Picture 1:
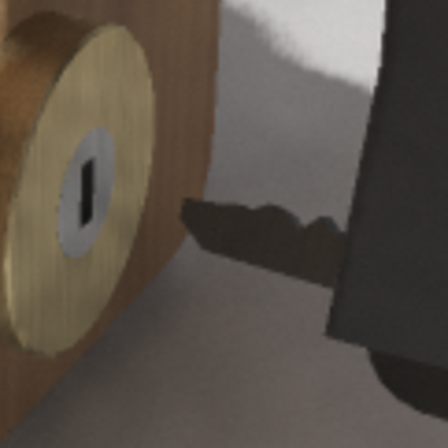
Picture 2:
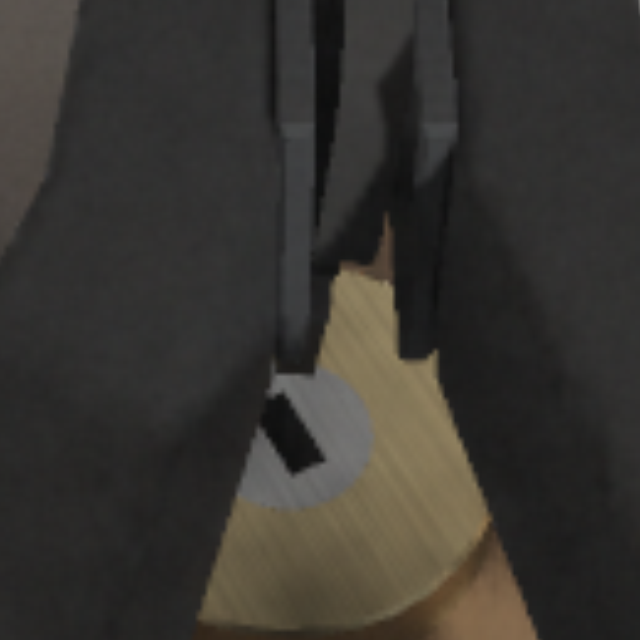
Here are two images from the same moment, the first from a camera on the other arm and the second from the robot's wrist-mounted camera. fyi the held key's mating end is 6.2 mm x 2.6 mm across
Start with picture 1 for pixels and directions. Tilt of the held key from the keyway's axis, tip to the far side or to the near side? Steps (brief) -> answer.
If it were straight, the held key would be seen about 71° from end-on
It's seen about 65° from end-on
Its rear end leans 71 - 65 = 6° to the near side, so its tip points to the far side
Answer: Far side
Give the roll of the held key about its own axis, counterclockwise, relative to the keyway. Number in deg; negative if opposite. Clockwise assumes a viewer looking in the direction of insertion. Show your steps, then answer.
Across its tip, its midline runs from (185, 218) to (190, 198)
Matched to the keyway, that would run from (187, 217) to (188, 199)
So it's rolled about 28° clockwise
Answer: -28
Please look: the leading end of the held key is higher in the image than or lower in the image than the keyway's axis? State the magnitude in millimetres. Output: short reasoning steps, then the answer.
Tip at (187, 208), keyway at (86, 192)
Gap along the axis ≈ 10.0 mm
Pushed straight in, it lands at (87, 184)
Its miss has a component of 8.1 px toward the top of the picture
Scale that way ≈ 11.07 px/mm
Offset = 8.1 / 11.07 = 0.7 mm
Answer: Higher, 0.7 mm
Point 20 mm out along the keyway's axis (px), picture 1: (292, 242)
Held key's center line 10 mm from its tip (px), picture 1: (288, 238)
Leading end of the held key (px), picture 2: (294, 363)
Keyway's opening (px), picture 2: (287, 433)
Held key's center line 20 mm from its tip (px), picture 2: (330, 166)
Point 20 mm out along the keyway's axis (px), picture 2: (292, 265)
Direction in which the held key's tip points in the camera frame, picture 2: [-0.09, 0.70, 0.71]
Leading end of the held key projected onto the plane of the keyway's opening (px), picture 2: (292, 442)
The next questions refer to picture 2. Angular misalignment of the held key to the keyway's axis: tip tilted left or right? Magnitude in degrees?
Left, 5°
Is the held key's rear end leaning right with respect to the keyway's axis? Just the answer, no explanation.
Yes
